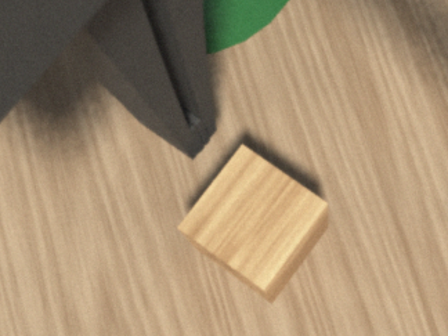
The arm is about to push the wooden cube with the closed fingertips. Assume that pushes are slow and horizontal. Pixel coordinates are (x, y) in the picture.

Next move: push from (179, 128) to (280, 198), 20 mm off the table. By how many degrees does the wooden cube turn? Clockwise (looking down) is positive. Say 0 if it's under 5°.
34
